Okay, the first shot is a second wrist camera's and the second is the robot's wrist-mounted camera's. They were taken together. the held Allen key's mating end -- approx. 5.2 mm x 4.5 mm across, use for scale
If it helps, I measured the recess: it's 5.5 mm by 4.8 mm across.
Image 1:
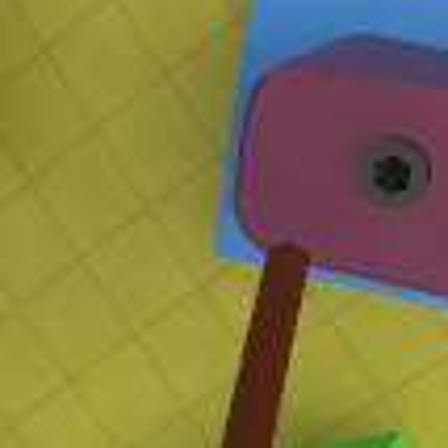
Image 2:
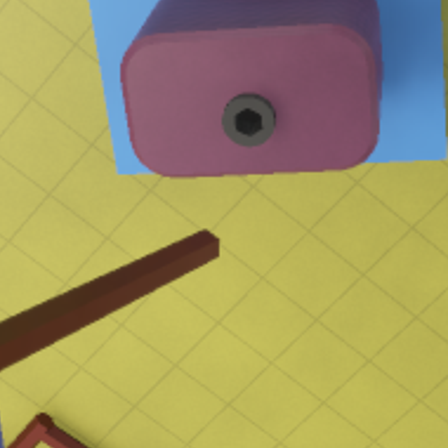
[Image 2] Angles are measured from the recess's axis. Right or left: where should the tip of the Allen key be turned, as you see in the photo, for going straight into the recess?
left
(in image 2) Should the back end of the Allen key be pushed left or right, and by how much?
Right, 18°
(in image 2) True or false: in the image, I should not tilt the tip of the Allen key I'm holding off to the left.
False
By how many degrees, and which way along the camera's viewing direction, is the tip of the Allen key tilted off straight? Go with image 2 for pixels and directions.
11° away from the camera
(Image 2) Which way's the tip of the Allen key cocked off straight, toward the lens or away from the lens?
Away
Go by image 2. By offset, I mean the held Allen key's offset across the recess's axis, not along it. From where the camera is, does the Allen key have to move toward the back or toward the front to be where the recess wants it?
front
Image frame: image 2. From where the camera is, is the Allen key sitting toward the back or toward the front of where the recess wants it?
back
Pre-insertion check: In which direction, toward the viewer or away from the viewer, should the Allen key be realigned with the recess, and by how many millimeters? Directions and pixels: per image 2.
Toward the viewer, 1.0 mm
